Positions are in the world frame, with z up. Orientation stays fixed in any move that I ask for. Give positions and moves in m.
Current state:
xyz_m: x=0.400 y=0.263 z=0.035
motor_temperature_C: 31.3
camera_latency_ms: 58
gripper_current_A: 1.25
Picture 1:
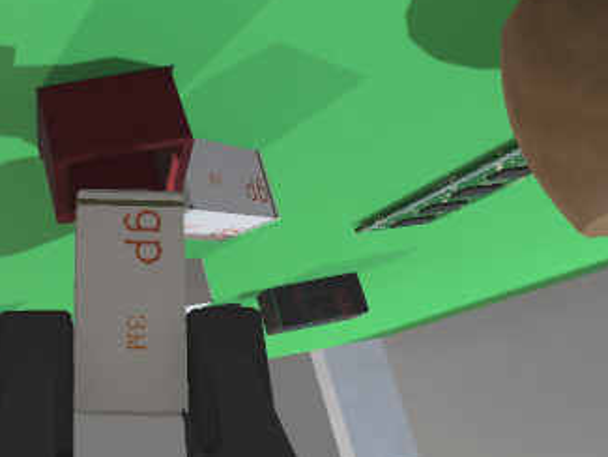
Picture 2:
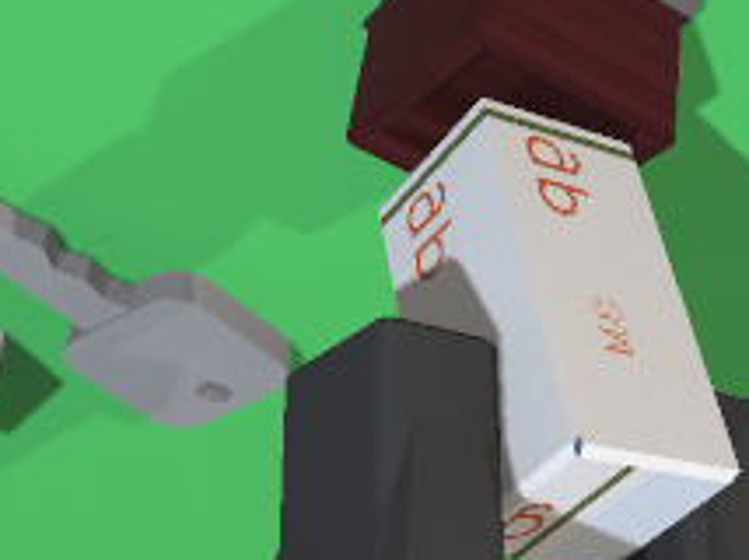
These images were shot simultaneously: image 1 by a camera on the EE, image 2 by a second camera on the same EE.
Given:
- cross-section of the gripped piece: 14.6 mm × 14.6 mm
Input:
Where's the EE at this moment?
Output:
x=0.400 y=0.263 z=0.035
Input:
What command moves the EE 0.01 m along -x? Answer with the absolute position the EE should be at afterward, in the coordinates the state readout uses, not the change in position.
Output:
x=0.390 y=0.263 z=0.035
